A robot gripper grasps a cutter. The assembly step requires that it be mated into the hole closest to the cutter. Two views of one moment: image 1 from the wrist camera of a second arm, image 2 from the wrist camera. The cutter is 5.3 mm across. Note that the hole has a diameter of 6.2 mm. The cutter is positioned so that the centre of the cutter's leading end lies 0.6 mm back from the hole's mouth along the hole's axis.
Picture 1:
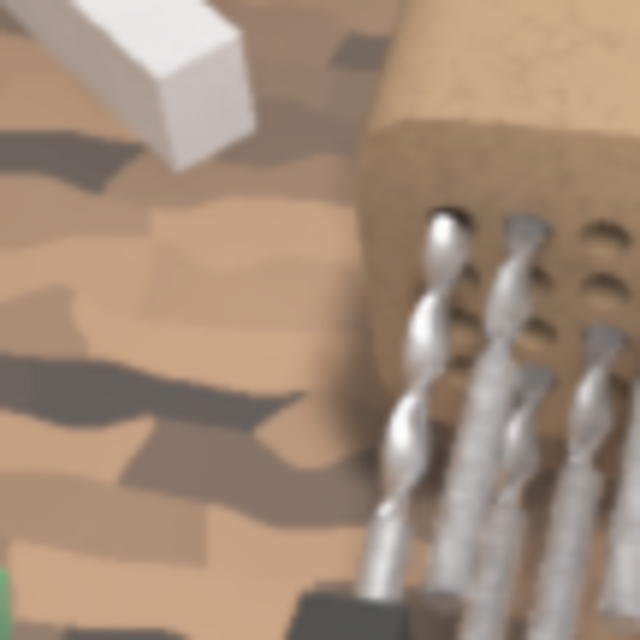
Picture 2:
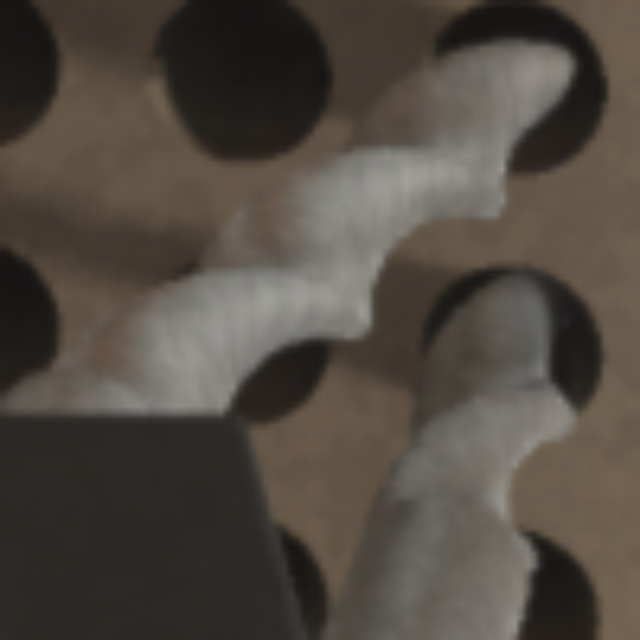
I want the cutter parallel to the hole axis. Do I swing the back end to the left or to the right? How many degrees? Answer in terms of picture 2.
Right, 11.0°
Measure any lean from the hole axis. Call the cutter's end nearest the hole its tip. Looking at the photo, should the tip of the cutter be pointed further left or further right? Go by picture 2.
It should be pointed further left.
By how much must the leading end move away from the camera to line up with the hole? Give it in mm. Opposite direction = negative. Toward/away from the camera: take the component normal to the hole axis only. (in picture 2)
-0.2
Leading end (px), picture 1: [452, 228]
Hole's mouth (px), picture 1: [451, 224]
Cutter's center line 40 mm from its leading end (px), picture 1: [389, 534]
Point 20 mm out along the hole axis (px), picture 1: [418, 350]
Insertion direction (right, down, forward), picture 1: [0.17, -0.73, 0.66]
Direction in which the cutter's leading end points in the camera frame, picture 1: [0.16, -0.85, 0.50]
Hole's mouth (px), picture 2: [514, 87]
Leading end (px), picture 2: [509, 96]
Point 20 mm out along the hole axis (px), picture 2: [448, 265]
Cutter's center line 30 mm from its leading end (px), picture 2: [196, 361]
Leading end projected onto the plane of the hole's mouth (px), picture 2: [511, 91]
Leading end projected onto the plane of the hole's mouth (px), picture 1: [452, 224]
